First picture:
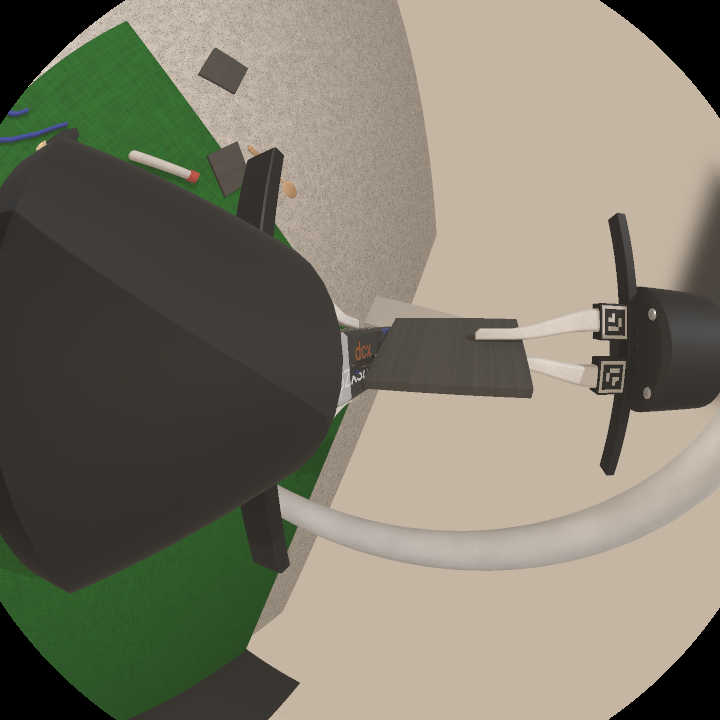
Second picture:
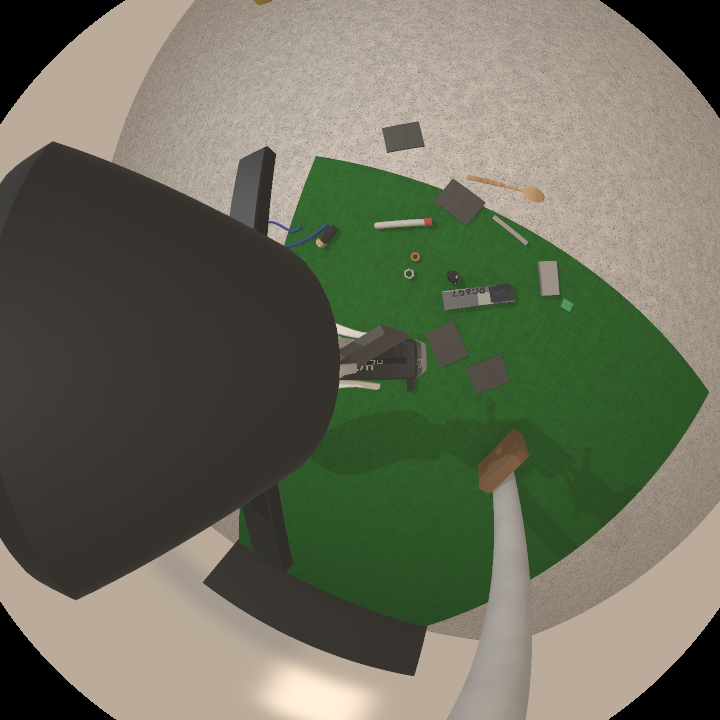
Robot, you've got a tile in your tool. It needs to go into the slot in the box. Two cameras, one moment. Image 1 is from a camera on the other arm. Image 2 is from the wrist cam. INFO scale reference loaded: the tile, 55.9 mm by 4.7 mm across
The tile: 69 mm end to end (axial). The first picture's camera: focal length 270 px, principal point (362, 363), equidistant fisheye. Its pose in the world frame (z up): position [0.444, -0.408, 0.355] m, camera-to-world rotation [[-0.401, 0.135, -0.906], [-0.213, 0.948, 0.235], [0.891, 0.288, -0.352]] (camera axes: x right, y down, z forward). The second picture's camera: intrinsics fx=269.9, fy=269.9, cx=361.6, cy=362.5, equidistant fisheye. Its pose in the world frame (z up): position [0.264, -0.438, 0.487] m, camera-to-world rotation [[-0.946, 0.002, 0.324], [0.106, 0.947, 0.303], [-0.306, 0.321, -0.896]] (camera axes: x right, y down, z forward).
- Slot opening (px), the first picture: (375, 359)
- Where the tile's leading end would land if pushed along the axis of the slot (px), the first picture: (378, 348)
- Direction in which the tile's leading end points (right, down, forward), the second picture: [0.32, -0.07, 0.95]
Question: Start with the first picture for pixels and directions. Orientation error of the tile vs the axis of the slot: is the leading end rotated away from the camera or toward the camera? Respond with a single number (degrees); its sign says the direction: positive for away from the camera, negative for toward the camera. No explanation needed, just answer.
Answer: 0
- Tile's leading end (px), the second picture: (373, 354)
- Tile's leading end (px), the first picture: (382, 348)
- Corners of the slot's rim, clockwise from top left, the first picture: (350, 363), (392, 347), (393, 356), (351, 376)
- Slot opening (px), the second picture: (367, 362)
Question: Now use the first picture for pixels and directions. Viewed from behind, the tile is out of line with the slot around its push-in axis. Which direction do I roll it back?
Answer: Clockwise
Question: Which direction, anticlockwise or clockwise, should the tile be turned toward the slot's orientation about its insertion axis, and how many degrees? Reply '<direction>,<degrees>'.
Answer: clockwise,27
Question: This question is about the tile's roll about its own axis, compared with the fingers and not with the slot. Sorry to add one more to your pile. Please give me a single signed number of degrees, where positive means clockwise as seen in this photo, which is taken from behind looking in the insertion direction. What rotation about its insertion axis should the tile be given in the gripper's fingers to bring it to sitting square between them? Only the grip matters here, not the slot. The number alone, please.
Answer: 27
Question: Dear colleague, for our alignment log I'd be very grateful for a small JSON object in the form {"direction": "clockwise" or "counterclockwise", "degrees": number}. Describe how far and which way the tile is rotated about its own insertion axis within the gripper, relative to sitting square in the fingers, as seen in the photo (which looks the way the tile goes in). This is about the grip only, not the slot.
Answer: {"direction": "counterclockwise", "degrees": 27}
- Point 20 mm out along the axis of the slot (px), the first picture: (416, 359)
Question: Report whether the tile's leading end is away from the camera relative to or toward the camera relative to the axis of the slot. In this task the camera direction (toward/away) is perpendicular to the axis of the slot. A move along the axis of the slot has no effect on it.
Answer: Away
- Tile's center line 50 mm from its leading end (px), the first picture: (485, 350)
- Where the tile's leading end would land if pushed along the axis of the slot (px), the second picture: (374, 354)
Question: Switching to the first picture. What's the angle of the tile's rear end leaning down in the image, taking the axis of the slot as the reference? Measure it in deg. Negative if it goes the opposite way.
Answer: 2
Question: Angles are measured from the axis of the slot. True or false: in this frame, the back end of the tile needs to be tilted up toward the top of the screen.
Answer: True
